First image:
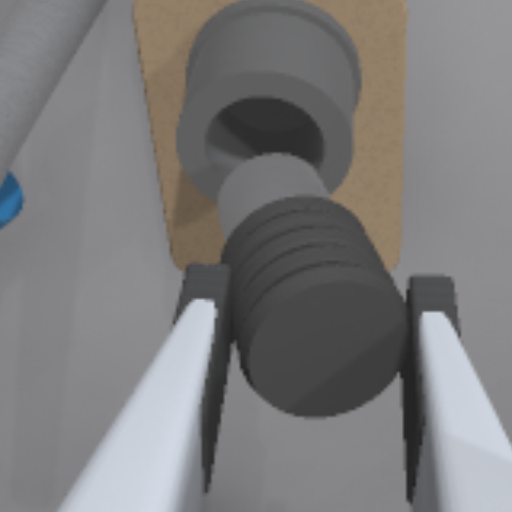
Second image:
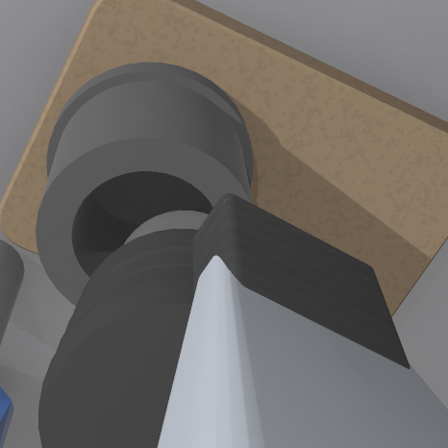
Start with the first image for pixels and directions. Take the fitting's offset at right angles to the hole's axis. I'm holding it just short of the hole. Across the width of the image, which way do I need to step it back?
To the left.

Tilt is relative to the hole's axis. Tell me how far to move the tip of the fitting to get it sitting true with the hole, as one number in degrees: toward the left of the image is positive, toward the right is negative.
-13°

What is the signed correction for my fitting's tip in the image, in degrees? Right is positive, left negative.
13°

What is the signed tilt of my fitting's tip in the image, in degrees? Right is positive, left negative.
-13°

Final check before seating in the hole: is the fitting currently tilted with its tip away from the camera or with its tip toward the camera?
It is tilted with its tip 12° away from the camera.

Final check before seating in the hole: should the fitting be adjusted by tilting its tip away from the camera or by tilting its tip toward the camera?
It should be adjusted by tilting its tip 12° toward the camera.

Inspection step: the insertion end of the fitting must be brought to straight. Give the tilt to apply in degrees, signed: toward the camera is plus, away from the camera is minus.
12°

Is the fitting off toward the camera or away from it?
away

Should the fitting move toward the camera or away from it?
toward

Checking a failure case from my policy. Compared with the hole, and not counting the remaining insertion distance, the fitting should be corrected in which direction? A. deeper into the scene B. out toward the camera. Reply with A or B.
B
